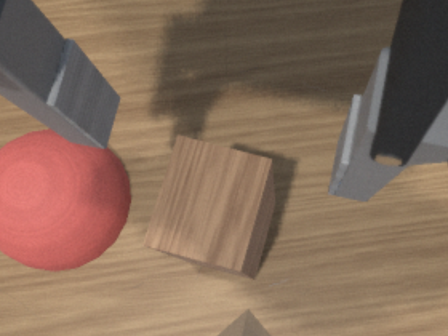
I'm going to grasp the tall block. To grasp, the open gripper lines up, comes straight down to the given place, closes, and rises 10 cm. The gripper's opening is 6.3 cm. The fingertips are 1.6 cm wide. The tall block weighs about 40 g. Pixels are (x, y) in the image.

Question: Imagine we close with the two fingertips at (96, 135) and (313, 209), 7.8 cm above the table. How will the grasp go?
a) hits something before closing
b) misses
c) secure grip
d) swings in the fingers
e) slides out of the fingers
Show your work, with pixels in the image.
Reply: Way in: clear.
Between the pads: nothing. They close 1.0 cm short of it.
Answer: b
